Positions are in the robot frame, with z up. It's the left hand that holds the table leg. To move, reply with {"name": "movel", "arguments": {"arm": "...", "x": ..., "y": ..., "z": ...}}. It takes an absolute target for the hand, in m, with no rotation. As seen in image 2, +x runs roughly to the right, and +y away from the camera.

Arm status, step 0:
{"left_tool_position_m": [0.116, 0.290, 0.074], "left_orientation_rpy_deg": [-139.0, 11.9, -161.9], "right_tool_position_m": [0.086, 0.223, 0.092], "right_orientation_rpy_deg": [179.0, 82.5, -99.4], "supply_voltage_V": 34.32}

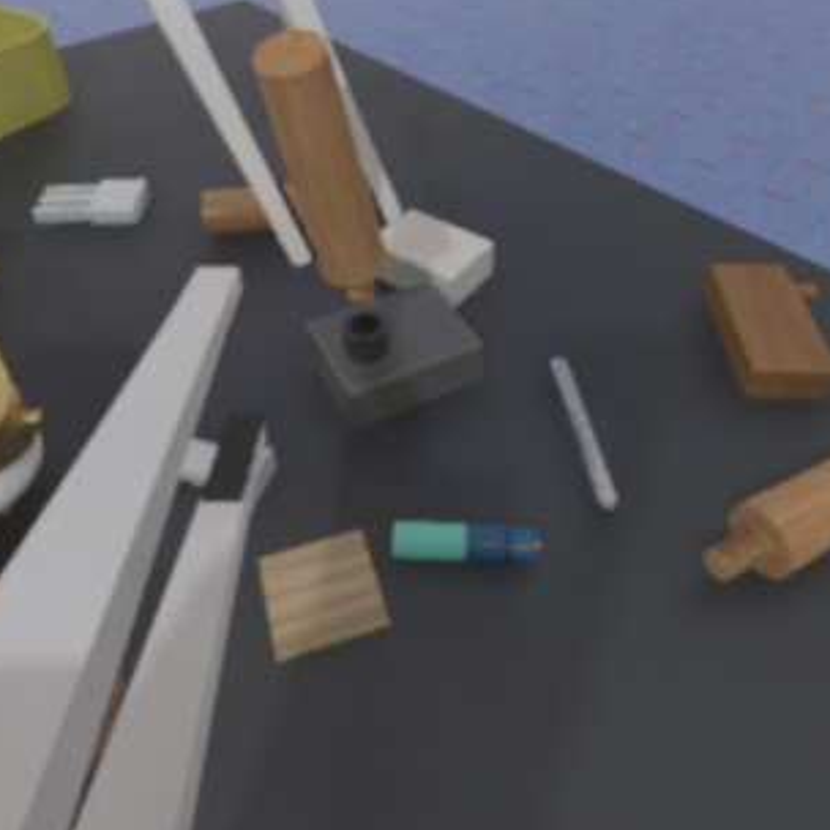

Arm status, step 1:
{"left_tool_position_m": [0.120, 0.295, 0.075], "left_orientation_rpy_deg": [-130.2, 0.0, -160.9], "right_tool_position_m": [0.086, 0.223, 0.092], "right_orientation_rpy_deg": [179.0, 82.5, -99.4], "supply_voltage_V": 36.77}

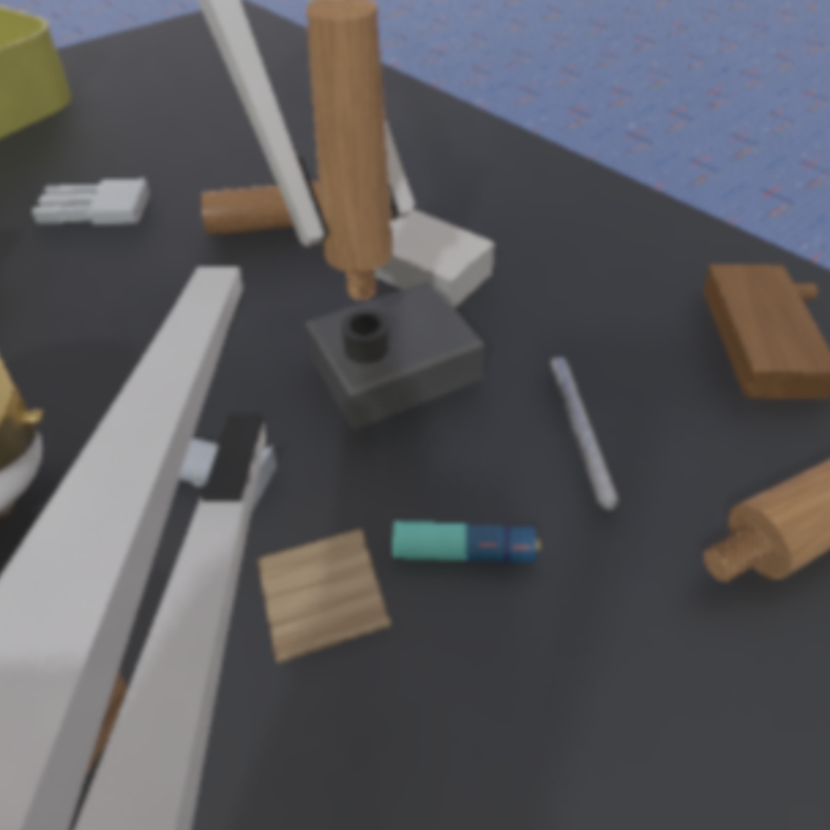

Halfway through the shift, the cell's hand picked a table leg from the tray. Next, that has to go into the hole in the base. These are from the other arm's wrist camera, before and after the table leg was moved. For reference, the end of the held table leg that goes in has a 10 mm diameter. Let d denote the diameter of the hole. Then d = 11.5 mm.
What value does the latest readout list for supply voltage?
36.77 V
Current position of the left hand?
[0.120, 0.295, 0.075]
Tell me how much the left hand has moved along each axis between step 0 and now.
[0.004, 0.005, 0.001]
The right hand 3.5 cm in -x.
{"name": "movel", "arguments": {"arm": "right", "x": 0.051, "y": 0.223, "z": 0.092}}
